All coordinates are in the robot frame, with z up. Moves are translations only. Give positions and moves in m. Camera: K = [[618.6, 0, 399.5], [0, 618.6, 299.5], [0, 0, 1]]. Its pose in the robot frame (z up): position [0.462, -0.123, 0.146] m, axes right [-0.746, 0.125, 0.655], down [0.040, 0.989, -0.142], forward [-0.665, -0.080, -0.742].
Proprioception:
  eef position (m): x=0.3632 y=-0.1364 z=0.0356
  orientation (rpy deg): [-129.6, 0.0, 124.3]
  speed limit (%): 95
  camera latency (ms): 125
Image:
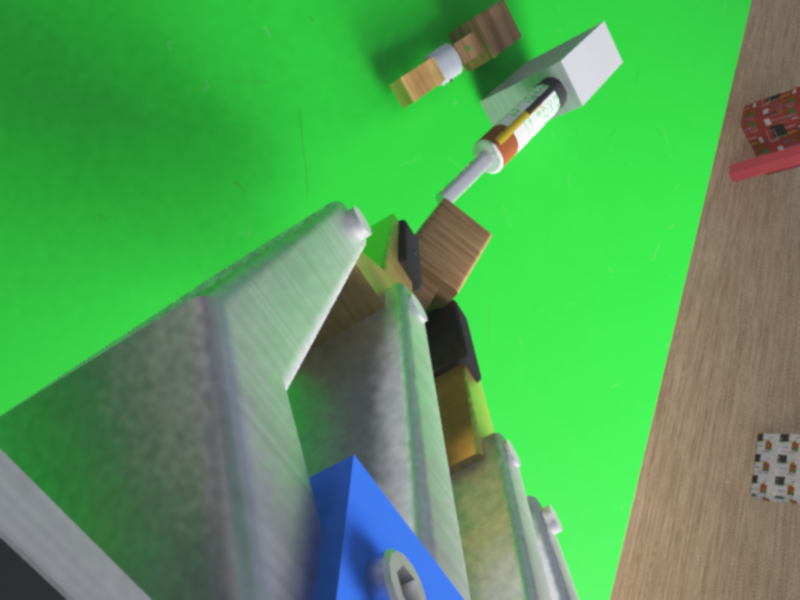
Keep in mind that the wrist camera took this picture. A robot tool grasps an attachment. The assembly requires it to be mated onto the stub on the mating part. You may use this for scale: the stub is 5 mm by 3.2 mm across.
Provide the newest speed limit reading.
95%
